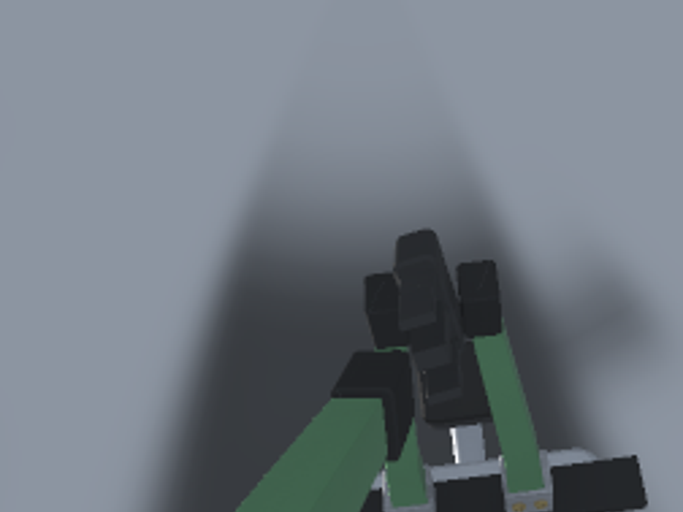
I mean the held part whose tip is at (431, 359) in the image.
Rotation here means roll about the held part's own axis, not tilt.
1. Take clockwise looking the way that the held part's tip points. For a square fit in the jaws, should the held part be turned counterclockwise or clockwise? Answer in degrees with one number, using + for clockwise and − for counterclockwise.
-10
